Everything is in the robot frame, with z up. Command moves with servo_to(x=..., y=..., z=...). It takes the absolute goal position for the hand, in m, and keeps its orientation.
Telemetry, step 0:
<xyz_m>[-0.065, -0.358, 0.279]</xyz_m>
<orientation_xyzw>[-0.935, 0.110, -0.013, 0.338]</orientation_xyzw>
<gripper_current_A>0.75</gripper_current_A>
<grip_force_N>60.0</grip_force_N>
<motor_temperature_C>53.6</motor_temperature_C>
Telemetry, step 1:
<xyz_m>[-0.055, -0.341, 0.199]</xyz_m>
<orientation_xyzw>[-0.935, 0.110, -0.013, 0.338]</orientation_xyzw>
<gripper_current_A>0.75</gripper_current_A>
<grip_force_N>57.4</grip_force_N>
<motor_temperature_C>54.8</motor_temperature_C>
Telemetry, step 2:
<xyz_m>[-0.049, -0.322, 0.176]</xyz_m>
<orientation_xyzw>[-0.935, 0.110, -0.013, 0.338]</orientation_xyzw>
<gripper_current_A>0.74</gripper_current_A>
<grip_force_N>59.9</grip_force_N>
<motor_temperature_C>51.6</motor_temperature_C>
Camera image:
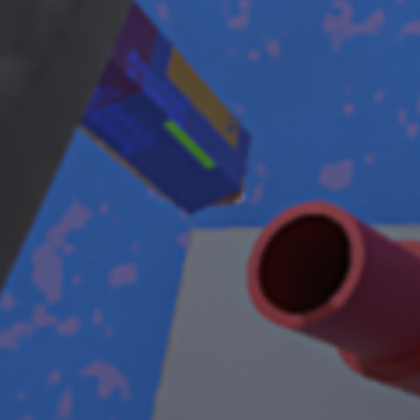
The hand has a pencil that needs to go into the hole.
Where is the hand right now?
[-0.049, -0.322, 0.176]
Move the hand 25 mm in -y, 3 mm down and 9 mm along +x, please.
servo_to(x=-0.040, y=-0.347, z=0.173)
